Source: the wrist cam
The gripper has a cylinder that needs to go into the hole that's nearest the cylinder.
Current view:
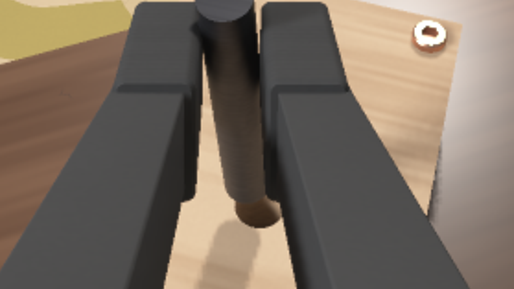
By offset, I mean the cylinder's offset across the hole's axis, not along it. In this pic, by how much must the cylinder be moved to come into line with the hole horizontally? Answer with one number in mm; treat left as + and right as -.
-2.1 mm

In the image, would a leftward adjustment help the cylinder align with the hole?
No

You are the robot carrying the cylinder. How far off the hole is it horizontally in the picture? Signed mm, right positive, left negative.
-2.1 mm

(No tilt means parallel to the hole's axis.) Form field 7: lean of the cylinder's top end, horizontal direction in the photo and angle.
Left, 4°

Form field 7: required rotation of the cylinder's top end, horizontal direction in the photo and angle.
Right, 4°

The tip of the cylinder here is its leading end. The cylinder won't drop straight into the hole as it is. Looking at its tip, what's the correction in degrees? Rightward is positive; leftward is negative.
-4°

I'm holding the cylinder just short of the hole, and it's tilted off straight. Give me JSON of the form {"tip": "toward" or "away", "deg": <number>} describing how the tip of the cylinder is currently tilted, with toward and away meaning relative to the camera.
{"tip": "away", "deg": 7}
